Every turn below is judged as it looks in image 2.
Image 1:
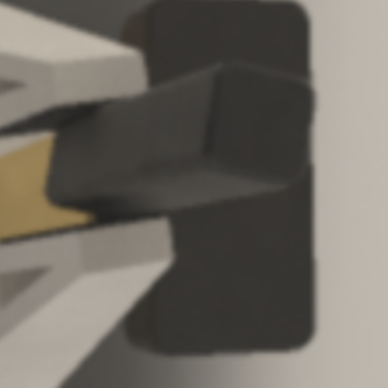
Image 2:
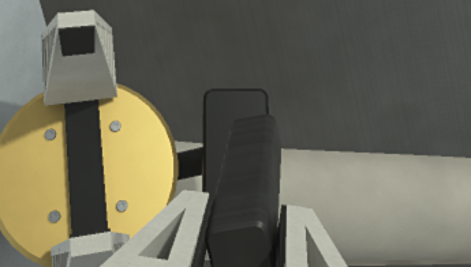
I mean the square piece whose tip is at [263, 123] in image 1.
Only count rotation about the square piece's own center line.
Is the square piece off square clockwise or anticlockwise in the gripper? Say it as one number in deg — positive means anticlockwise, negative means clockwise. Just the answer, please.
19.2
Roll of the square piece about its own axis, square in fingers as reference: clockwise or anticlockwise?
Anticlockwise
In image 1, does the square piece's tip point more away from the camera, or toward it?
Toward
